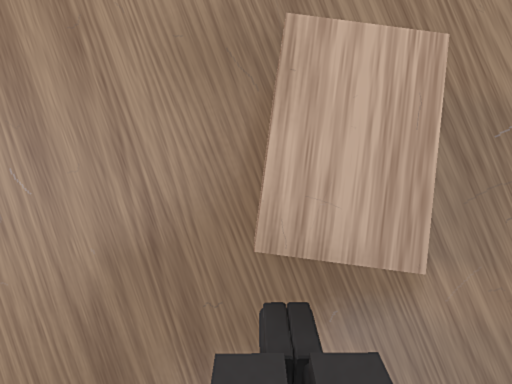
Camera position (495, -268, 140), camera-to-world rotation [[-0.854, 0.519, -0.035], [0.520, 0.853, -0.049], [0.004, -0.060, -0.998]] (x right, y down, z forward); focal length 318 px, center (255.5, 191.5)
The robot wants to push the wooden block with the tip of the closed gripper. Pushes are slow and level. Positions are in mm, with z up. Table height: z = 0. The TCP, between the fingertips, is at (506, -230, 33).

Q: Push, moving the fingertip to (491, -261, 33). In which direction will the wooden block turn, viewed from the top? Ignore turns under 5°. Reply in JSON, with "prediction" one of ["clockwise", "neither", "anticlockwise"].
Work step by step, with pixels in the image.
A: The push goes from (285, 324) to (275, 223).
In the image, it goes mostly up.
The center of mass is at (332, 155). Projected to the push's height, it's at (337, 152).
The push's line passes left of the center of mass.
Pushing up, left of the center of mass, turns it clockwise.
Answer: {"prediction": "clockwise"}

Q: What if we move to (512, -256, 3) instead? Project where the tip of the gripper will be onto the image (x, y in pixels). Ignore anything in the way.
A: (235, 254)

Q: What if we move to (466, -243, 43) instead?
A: (377, 231)

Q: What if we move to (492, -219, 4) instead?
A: (319, 306)

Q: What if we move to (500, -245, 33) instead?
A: (277, 276)
